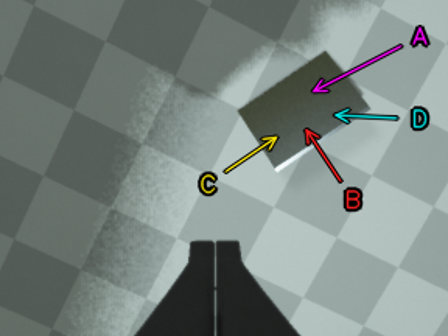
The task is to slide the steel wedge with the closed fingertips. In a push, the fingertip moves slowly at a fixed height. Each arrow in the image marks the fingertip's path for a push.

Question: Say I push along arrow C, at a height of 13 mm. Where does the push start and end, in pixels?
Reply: From (225, 171) to (276, 137)

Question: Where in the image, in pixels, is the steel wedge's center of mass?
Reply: (305, 116)

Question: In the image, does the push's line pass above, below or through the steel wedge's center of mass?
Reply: Through it

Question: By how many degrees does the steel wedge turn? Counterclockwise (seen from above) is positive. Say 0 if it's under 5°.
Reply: 0
